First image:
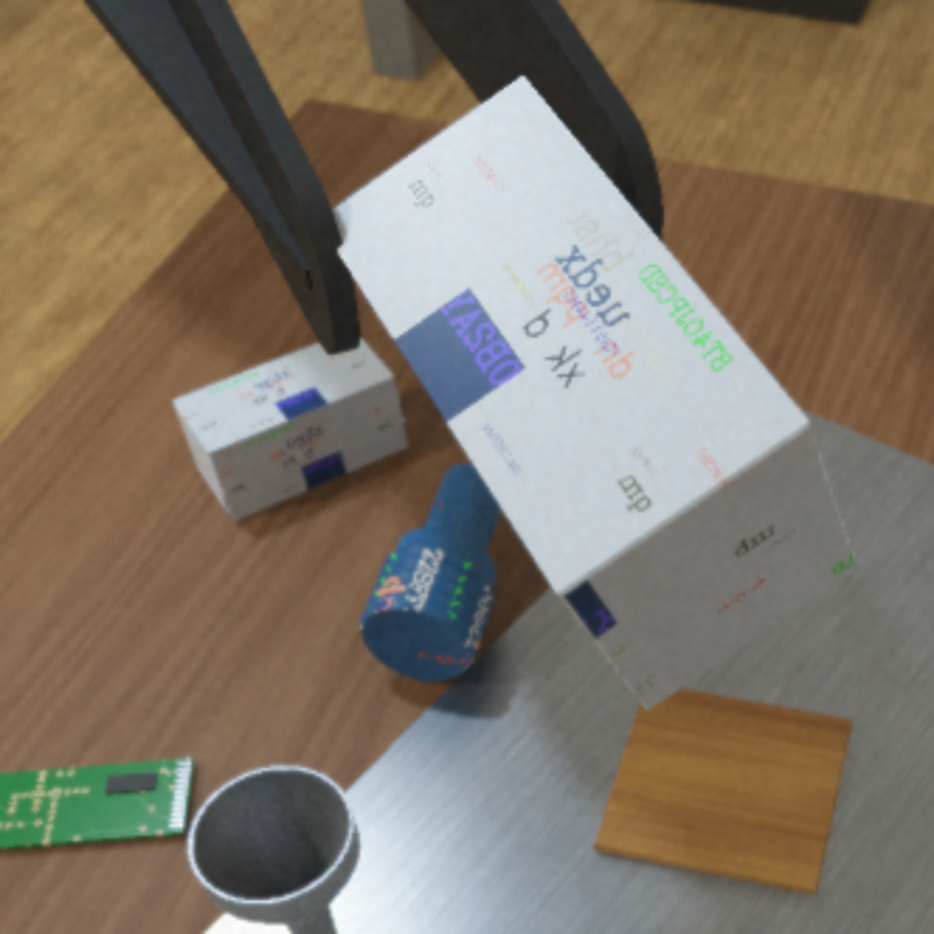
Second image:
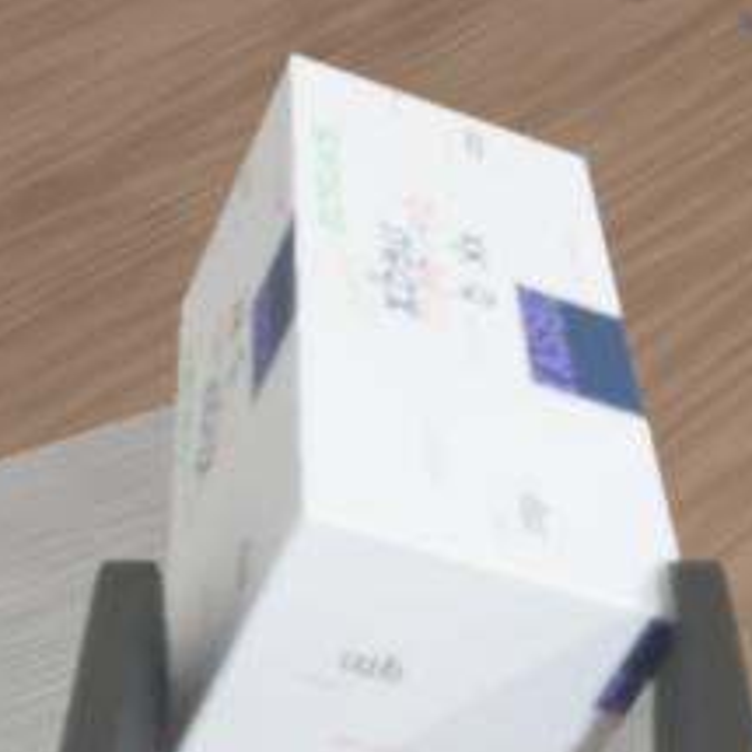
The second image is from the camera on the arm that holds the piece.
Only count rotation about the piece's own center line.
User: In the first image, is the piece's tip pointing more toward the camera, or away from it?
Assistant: toward
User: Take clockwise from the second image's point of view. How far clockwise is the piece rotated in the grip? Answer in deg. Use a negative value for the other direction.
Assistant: 23.5
